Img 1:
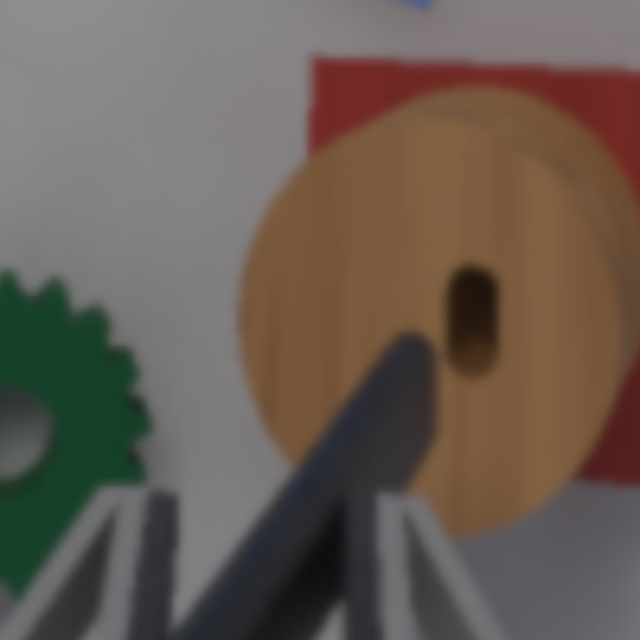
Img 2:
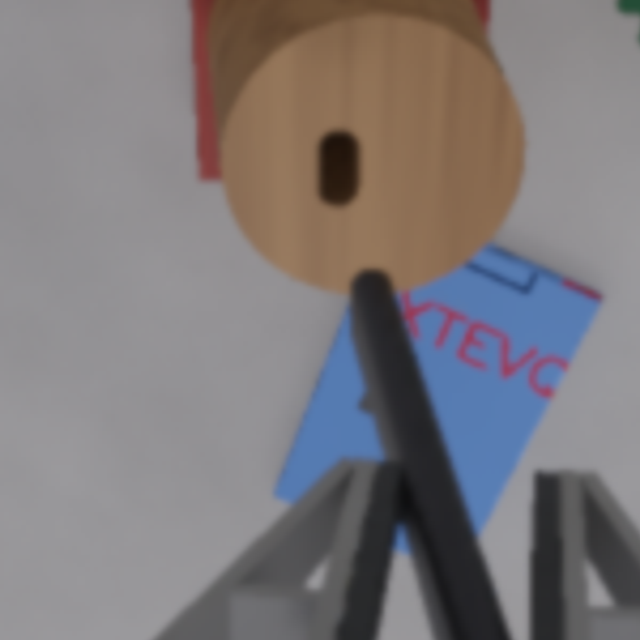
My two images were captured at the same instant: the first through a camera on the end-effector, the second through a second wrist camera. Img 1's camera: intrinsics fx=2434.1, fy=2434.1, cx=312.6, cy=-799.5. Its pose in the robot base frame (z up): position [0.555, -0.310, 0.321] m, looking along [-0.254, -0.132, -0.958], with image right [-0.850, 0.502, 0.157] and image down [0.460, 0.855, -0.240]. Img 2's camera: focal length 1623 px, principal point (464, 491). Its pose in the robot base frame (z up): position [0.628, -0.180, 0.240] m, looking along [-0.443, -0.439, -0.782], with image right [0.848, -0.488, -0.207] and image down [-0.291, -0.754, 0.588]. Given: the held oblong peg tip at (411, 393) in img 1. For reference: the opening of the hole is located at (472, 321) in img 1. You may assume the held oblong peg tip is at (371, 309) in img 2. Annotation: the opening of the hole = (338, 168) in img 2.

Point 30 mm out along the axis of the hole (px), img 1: (423, 378)
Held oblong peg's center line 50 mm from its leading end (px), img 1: (277, 594)
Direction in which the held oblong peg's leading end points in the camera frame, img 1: [0.23, 0.18, 0.96]
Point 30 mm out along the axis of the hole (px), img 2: (365, 283)
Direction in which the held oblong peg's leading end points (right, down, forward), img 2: [-0.18, -0.54, 0.82]
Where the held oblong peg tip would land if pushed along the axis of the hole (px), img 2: (338, 168)
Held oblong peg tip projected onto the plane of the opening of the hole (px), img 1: (472, 323)
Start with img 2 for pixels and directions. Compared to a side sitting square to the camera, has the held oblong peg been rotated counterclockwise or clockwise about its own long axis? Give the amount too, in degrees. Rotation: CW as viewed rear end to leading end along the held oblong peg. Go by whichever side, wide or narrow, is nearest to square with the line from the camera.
Clockwise, 14 degrees
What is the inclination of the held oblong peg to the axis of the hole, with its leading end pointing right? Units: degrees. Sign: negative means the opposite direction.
-2
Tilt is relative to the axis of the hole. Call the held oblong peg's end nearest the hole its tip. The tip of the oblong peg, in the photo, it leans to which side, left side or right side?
left
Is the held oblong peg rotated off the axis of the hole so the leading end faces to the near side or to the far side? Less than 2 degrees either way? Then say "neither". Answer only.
Far side
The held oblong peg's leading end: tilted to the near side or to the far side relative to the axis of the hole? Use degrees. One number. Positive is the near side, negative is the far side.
-4
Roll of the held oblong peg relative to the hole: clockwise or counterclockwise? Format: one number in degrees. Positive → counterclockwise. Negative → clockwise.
+2
